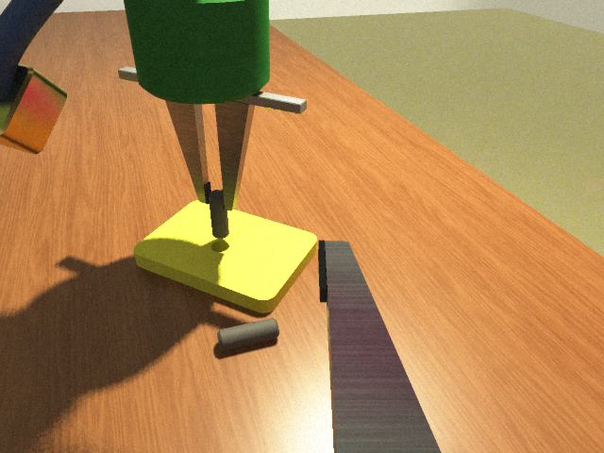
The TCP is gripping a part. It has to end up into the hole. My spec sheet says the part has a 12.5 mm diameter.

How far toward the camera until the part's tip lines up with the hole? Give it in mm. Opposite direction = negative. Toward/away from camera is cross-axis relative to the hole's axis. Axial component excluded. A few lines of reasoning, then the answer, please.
Leading end at (221, 235), hole at (220, 246)
Gap along the axis ≈ 6.3 mm
Pushed straight in, it lands at (221, 241)
Its miss has a component of 4.5 px away from the camera
Scale that way ≈ 0.81 px/mm
Offset = 4.5 / 0.81 = 5.6 mm
=> 5.6
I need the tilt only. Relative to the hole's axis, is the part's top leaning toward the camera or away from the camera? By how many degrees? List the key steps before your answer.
Leading end at (221, 235)
30 mm back along its center line: (217, 200)
If it were straight, that would be at (217, 200)
The difference has a component of 0.0 px away from the camera
At about 0.75 px/mm, that's 0.0 / 0.75 = 0.0 mm
Its top leans asin(0.0 / 30) = 0° that way
=> 0 deg
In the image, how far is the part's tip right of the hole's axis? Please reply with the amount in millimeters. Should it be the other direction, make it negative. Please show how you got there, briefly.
Leading end at (221, 235), hole at (220, 246)
Gap along the axis ≈ 6.3 mm
Pushed straight in, it lands at (221, 241)
Its miss has a component of 2.0 px right
Scale that way ≈ 1.36 px/mm
Offset = 2.0 / 1.36 = 1.5 mm
=> 1.5
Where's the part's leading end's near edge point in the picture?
(221, 238)
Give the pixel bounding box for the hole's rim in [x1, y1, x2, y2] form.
[210, 240, 229, 252]
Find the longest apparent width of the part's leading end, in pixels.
13
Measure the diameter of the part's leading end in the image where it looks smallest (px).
8
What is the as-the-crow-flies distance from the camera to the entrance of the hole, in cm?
34.5 cm
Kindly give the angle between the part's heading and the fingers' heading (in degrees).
0
